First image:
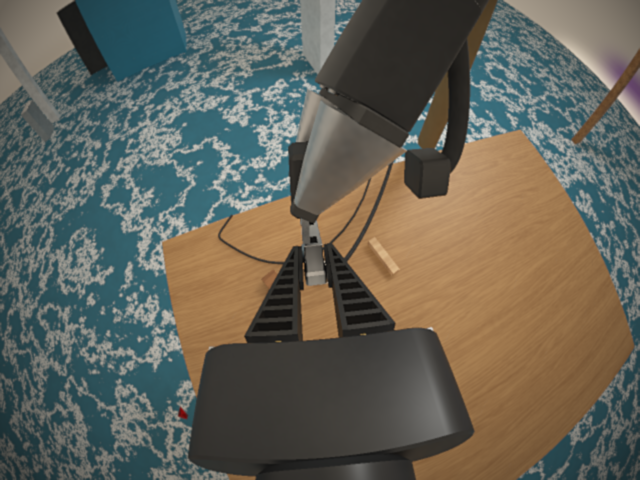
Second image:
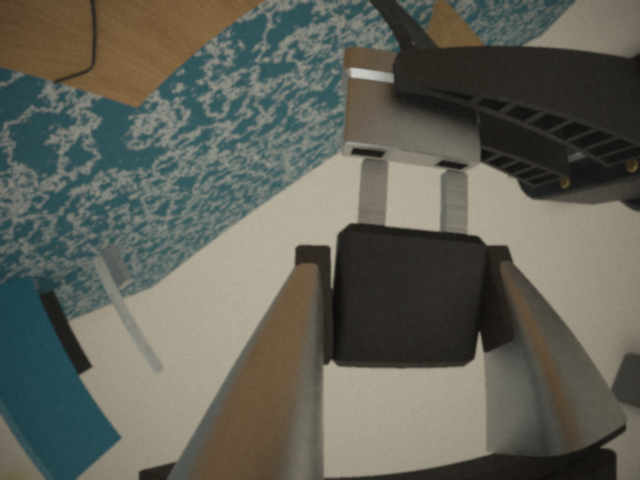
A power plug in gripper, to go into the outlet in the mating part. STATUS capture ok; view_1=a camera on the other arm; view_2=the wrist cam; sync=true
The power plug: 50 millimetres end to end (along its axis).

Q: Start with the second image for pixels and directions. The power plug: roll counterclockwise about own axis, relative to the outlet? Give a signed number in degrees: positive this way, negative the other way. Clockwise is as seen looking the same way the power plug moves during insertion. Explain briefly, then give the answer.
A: Across its tip, its midline runs from [362, 160] to [464, 174]
Matched to the outlet, that would run from [362, 160] to [464, 174]
So it's rolled about 0°
So: 0
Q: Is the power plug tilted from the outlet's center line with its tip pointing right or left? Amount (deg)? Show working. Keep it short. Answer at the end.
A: Tip at [416, 166]
30 mm back along its center line: [409, 285]
If it were straight, that would be at [408, 284]
The difference has a component of 1.8 px right
At about 3.99 px/mm, that's 1.8 / 3.99 = 0.5 mm
Its rear end leans asin(0.5 / 30) = 1° that way, so its tip points left
So: left, 1°
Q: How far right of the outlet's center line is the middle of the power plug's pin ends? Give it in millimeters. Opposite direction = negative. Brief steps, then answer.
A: Tip at [416, 166], outlet at [411, 158]
Gap along the axis ≈ 0.7 mm
Pushed straight in, it lands at [416, 164]
Its miss has a component of 4.7 px right
Scale that way ≈ 3.93 px/mm
Offset = 4.7 / 3.93 = 1.2 mm
So: 1.2
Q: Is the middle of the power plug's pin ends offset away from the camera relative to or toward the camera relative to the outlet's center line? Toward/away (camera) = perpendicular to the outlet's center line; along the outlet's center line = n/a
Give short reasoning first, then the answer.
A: The second image: tip at [416, 166], outlet at [411, 158]
The first image: tip at [304, 232], outlet at [310, 230]
Let g be the gap along the axis, d the offset away from the second image's camera, and s the offset to the right in the second image
s ≈ 1.2 mm
In the second image it looks 2.0 mm out along the axis: 0.95 g + 0.31 d = 2.0
In the first image it looks -3.6 mm across the axis (right is positive): -0.94 d + 0.34 s = -3.6
Solving: g = 0.7 mm, d = 4.3 mm
So: away
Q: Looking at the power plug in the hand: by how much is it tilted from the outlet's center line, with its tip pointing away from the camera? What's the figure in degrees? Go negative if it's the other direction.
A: 3
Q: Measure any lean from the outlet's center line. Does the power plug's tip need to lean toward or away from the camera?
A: It needs to lean toward the camera.
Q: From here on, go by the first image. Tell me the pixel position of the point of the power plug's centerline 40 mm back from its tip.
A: [301, 165]
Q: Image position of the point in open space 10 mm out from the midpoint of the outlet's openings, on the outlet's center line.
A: [309, 215]
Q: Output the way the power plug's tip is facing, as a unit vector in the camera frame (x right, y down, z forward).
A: [0.01, 0.89, 0.46]
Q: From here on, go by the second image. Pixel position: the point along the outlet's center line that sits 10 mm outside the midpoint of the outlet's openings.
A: [410, 198]
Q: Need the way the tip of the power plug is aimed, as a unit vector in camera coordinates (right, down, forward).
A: [0.09, -0.99, 0.09]
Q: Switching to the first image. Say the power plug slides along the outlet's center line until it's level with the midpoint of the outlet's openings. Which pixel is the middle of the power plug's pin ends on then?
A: [304, 233]
